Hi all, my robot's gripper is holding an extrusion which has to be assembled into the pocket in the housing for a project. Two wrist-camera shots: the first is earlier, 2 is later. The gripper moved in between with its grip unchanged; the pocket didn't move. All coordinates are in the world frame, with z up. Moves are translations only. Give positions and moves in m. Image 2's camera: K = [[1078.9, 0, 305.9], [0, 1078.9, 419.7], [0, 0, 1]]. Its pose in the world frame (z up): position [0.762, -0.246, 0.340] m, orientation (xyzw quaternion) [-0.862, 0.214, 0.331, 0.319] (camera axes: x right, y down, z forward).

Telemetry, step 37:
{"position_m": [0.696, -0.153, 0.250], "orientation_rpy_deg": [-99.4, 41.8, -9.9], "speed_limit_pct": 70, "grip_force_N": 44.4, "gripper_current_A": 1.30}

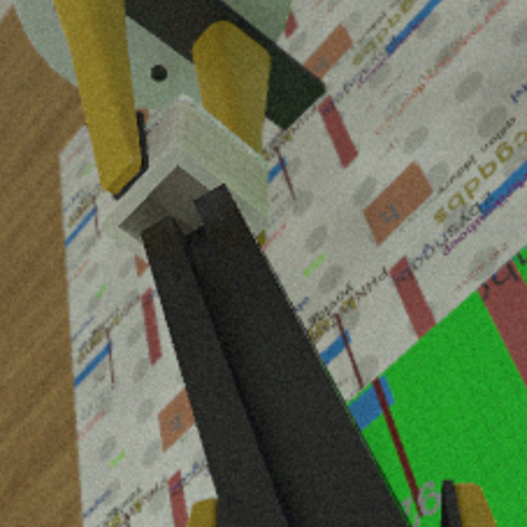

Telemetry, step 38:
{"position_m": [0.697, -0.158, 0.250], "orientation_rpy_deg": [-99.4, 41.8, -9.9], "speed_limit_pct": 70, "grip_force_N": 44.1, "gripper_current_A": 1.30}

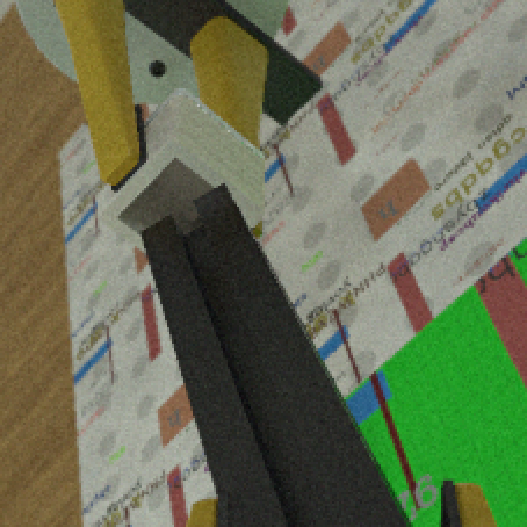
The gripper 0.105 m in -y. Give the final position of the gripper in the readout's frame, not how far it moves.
[0.697, -0.263, 0.250]

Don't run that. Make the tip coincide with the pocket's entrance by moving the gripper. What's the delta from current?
[-0.004, 0.015, 0.001]

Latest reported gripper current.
1.30 A
